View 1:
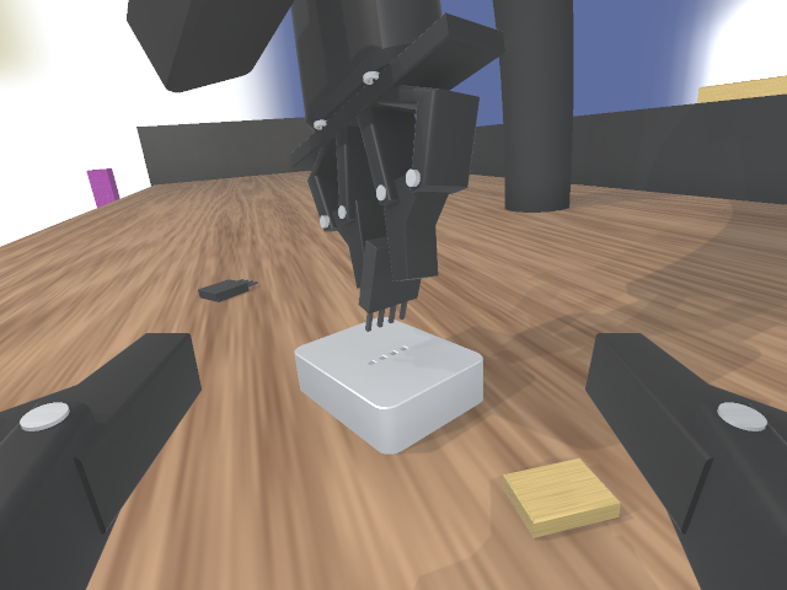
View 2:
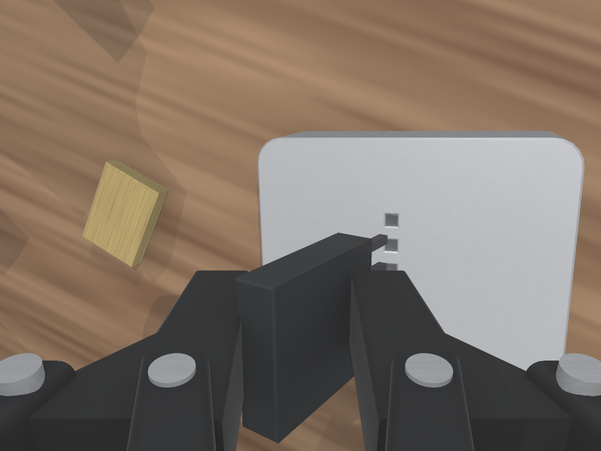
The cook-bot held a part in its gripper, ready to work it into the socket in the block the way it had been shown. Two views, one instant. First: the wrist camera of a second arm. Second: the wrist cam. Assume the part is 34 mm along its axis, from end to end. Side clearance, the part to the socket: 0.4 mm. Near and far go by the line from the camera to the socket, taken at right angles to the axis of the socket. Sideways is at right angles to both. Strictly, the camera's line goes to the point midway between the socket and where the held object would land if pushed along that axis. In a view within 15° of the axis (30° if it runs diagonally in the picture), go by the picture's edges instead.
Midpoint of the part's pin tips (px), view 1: [385, 324]
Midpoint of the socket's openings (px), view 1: [387, 355]
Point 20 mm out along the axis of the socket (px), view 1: [383, 304]
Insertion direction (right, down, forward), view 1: [0.07, 0.94, 0.33]
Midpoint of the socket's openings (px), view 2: [390, 258]
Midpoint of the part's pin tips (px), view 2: [382, 280]
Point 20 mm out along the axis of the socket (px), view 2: [372, 294]
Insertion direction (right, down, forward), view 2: [0.30, -0.24, 0.92]
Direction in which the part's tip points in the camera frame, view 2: [0.58, -0.22, 0.78]
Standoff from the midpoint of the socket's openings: 12.3 mm
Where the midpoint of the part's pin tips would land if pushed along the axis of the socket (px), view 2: [392, 259]
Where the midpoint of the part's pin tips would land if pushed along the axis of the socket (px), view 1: [387, 354]
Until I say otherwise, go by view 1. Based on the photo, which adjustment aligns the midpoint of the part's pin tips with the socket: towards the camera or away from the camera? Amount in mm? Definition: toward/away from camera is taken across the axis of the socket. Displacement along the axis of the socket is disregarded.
Towards, 0.4 mm
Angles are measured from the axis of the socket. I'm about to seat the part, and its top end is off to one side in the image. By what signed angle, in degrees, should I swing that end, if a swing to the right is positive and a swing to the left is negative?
-11°
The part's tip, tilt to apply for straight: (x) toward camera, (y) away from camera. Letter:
x
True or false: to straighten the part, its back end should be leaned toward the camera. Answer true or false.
false
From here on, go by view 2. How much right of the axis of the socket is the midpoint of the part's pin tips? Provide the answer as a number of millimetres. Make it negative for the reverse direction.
+0.3
